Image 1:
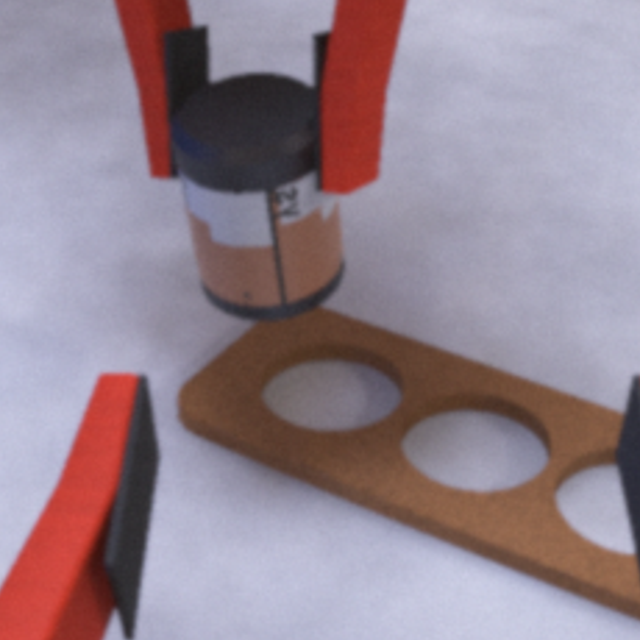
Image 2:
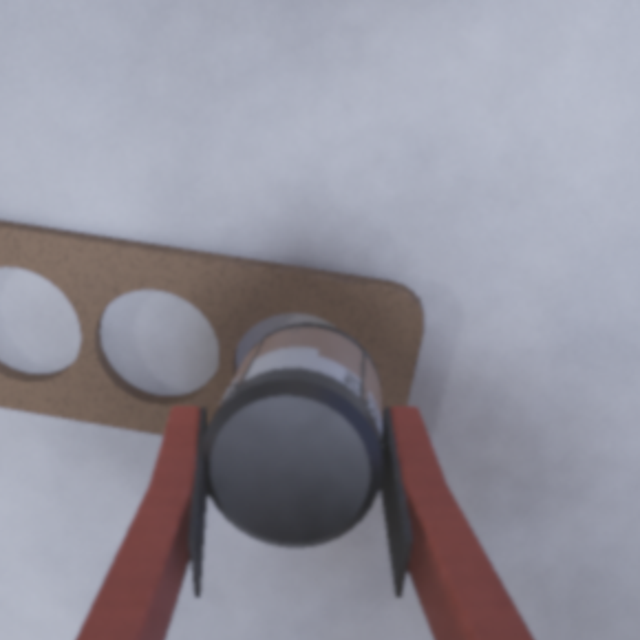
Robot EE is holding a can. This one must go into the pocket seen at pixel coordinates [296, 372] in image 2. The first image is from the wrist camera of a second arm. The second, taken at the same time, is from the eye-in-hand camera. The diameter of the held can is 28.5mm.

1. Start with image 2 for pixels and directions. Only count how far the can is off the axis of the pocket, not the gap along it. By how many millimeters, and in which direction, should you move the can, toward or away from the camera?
15.9 mm away from the camera

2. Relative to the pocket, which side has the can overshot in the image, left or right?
Right

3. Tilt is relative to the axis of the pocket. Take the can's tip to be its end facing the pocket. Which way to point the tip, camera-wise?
Toward the camera.

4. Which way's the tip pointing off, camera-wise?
Away from the camera.

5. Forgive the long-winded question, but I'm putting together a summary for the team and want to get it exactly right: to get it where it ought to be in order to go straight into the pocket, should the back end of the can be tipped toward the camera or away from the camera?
Away
